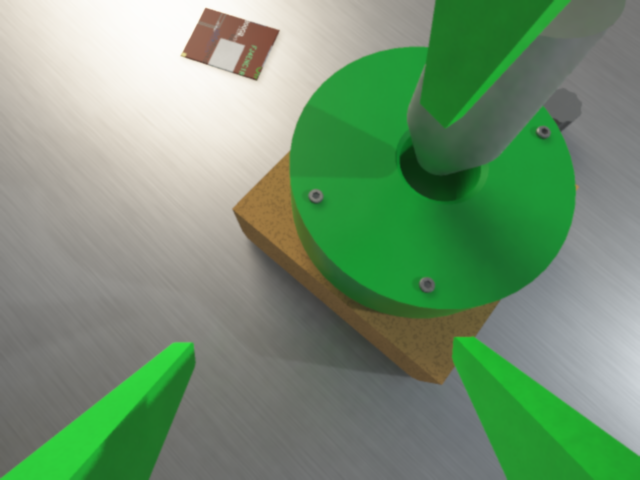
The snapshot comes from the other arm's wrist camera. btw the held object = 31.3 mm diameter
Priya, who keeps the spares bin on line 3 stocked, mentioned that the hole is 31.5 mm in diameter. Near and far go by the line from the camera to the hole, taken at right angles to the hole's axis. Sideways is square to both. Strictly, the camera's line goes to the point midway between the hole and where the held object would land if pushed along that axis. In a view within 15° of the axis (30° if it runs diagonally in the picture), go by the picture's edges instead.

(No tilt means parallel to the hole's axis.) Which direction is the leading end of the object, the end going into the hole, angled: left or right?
right
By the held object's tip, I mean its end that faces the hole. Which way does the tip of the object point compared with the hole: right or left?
Right
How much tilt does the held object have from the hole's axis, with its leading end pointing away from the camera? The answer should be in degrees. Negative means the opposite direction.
-3
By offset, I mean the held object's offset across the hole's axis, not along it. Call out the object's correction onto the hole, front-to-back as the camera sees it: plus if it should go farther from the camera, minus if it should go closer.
+6.7 mm
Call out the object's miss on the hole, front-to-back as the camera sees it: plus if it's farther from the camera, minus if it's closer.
-6.7 mm
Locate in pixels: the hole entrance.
(442, 160)
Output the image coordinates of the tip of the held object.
(437, 156)
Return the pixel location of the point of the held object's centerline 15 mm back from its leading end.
(453, 129)
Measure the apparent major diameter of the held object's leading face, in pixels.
44 px
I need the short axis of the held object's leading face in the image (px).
36 px
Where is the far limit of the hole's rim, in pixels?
(462, 131)
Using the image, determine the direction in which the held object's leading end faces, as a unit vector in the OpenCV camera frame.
[-0.05, 0.35, 0.94]
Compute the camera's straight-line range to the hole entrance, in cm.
15.7 cm
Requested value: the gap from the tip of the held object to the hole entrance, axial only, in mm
10.8 mm
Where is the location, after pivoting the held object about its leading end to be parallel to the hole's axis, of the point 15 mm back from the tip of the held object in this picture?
(454, 132)
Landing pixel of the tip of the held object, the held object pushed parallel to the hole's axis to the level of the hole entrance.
(428, 170)
